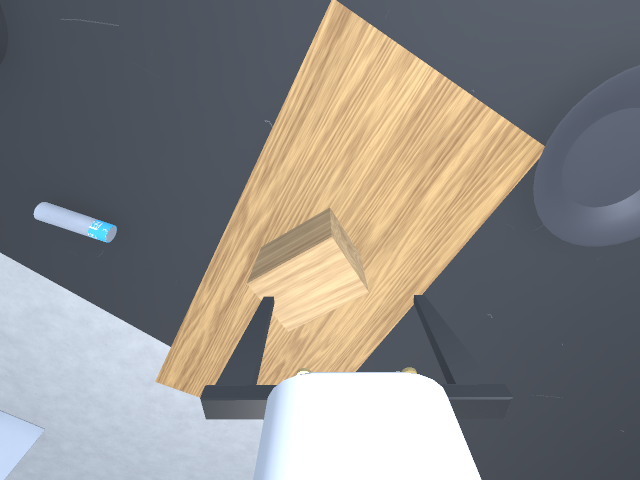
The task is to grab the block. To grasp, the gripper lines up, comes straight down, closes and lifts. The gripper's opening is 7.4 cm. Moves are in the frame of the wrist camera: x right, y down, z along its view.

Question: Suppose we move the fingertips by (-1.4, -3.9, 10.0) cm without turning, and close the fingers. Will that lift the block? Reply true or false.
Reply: false

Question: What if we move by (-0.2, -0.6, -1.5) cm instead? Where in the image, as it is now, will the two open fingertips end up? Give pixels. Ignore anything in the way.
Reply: (266, 293) and (419, 292)

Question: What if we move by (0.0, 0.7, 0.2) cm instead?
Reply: (274, 311) and (412, 310)
